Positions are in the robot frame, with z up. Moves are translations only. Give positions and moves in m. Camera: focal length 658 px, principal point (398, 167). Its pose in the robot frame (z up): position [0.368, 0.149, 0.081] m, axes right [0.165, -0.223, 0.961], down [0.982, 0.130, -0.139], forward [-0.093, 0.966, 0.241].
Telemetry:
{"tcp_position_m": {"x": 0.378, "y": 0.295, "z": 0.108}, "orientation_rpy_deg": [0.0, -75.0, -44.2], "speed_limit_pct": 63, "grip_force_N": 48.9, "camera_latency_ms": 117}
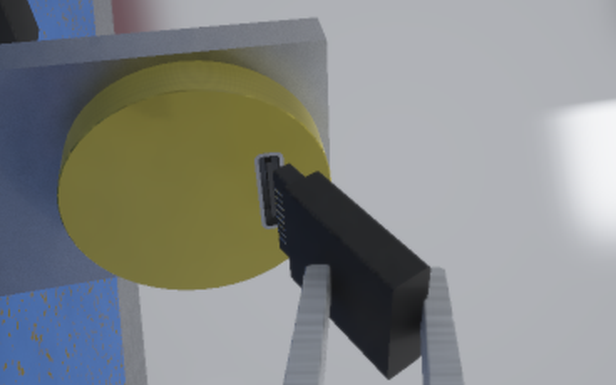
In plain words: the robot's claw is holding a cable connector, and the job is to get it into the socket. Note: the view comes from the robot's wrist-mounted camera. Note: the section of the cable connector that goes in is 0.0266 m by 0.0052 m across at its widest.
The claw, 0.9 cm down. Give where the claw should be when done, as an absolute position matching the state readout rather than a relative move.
{"x": 0.378, "y": 0.295, "z": 0.099}
